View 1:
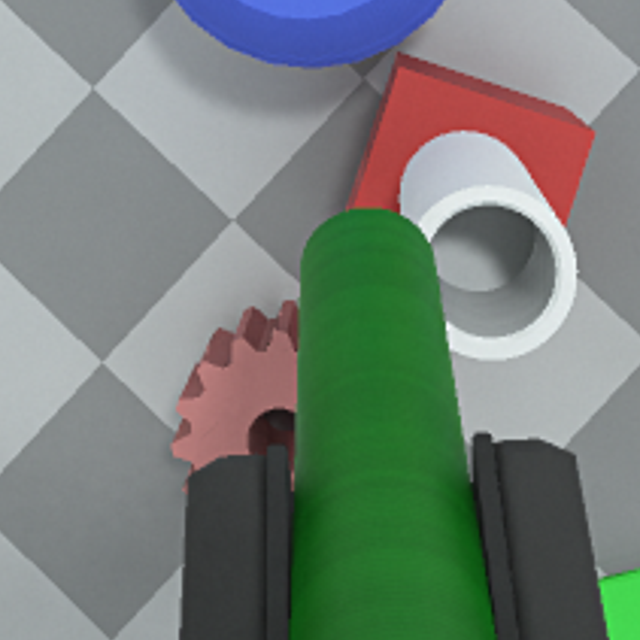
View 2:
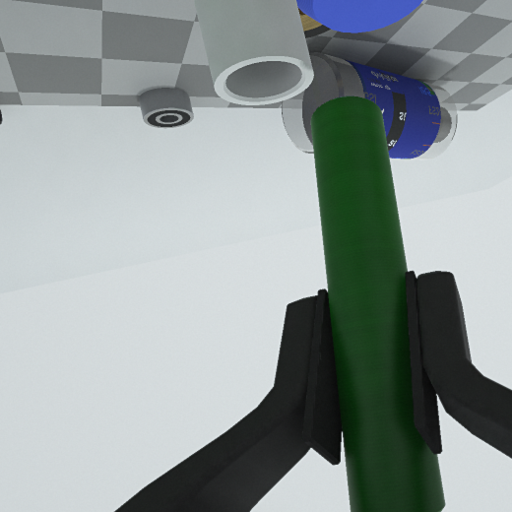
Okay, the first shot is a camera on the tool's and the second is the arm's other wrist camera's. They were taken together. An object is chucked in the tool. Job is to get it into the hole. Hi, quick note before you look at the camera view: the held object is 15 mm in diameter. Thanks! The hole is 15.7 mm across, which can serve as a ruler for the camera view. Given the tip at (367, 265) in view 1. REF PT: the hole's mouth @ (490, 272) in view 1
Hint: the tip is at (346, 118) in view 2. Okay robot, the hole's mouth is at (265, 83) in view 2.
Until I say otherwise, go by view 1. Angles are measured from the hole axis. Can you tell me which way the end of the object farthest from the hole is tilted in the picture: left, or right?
Right
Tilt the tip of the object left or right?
Right
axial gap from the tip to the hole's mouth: 10.8 mm
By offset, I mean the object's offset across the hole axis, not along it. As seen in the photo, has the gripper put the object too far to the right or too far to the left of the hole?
It has put it too far to the left.
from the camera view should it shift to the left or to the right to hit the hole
to the right
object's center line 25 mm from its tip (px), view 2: (361, 228)
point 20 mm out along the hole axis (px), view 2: (287, 176)
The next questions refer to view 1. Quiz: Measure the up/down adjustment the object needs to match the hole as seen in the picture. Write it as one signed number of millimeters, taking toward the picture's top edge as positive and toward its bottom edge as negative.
-3.1 mm
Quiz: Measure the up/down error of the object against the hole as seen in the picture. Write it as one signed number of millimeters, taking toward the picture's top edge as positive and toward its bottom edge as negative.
+3.1 mm
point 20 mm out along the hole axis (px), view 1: (505, 317)
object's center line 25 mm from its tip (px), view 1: (376, 403)
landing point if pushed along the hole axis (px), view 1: (368, 244)
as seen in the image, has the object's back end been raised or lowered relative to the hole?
it's been lowered.
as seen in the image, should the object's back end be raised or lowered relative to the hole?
it should be raised.
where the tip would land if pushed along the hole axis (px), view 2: (334, 68)
